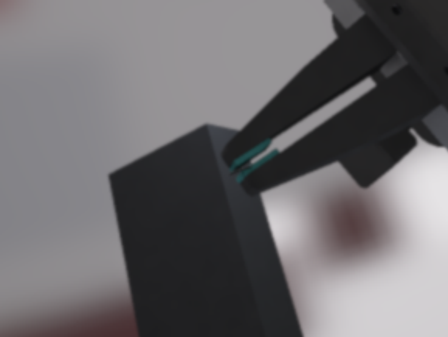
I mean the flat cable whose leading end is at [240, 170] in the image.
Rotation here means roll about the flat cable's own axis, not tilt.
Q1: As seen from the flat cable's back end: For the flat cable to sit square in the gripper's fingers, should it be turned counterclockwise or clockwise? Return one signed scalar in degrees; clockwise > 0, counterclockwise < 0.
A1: 19
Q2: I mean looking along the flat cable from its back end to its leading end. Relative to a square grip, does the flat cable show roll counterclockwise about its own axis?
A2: Yes
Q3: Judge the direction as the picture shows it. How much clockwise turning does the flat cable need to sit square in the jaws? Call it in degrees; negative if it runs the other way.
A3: -19
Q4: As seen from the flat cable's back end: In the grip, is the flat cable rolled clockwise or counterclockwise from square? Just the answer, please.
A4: Counterclockwise
